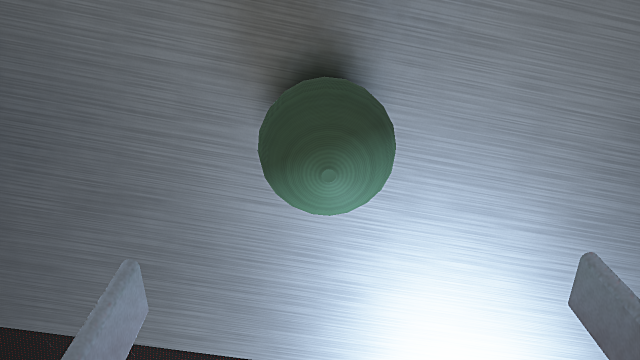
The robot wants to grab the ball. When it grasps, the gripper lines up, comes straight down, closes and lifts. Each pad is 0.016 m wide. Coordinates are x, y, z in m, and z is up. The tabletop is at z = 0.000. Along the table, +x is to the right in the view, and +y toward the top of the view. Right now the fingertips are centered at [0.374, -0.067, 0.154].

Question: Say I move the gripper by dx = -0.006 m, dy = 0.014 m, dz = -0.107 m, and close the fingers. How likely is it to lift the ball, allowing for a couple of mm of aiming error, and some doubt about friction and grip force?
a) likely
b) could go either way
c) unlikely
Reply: c

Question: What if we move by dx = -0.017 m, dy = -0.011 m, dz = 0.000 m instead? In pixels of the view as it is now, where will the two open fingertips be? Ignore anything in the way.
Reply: [82, 323] and [492, 316]
